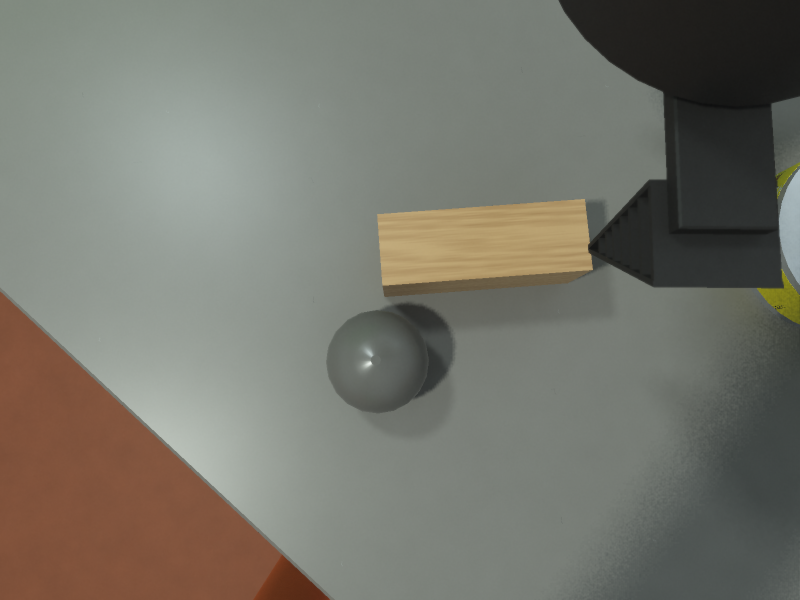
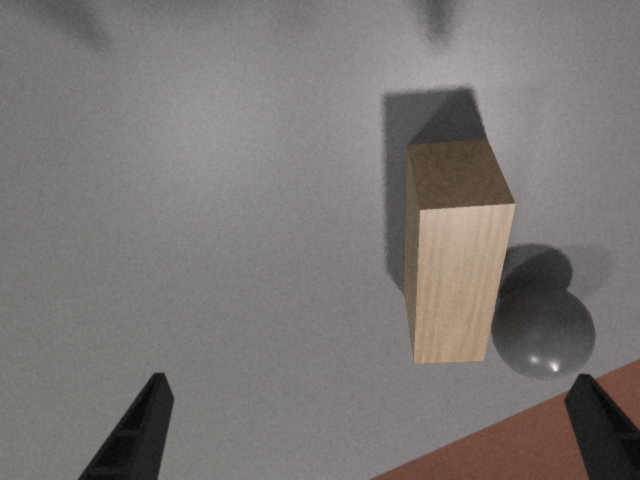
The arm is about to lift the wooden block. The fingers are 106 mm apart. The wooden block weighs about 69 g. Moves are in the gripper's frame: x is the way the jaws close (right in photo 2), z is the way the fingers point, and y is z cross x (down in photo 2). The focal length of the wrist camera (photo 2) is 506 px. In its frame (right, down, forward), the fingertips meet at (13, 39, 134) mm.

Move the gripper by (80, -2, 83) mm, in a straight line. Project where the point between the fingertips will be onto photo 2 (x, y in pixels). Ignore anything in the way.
(566, 190)

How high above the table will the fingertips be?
17 mm

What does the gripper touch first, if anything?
The wooden block

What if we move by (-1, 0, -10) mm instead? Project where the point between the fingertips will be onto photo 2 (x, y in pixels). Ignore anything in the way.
(367, 420)

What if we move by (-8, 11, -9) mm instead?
(340, 439)

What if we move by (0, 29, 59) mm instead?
(356, 292)

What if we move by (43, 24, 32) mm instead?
(487, 340)
